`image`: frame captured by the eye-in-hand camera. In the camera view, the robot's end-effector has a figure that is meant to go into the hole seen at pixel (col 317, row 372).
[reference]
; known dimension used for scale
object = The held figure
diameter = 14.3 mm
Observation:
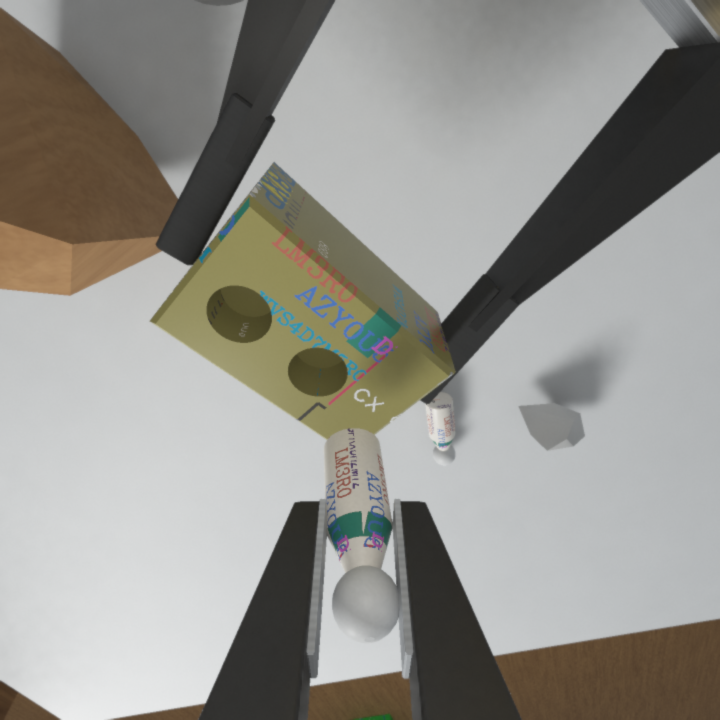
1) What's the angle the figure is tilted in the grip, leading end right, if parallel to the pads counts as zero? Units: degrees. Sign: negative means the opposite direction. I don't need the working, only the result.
-5
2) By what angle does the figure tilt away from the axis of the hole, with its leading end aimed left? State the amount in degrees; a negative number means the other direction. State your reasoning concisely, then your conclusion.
Leading end at (351, 447)
30 mm back along its center line: (362, 557)
If it were straight, that would be at (349, 554)
The difference has a component of 12.7 px right
At about 4.98 px/mm, that's 12.7 / 4.98 = 2.6 mm
Its tail end leans asin(2.6 / 30) = 5° that way, so its leading end points left
=> +5
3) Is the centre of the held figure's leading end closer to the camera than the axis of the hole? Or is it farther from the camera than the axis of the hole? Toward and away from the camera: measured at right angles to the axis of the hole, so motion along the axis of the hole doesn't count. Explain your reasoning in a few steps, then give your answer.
Leading end at (351, 447), hole at (317, 372)
Gap along the axis ≈ 12.4 mm
Pushed straight in, it lands at (352, 415)
Its miss has a component of 39.8 px farther from the camera
Scale that way ≈ 2.96 px/mm
Offset = 39.8 / 2.96 = 13.4 mm
=> Farther
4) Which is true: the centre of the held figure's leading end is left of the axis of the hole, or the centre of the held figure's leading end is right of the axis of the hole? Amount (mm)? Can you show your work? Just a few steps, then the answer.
Leading end at (351, 447), hole at (317, 372)
Gap along the axis ≈ 12.4 mm
Pushed straight in, it lands at (352, 415)
Its miss has a component of 37.5 px right
Scale that way ≈ 3.76 px/mm
Offset = 37.5 / 3.76 = 10.0 mm
=> 10.0 mm right
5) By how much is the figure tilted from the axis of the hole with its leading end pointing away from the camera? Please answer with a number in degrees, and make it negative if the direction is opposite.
-2
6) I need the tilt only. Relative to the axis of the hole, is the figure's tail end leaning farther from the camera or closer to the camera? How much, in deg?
2 degrees farther
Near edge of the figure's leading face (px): (353, 428)
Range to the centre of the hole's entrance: 12.1 cm
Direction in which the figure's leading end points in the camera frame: [-0.08, -0.59, 0.80]
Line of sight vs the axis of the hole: 36 degrees
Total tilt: 5 degrees
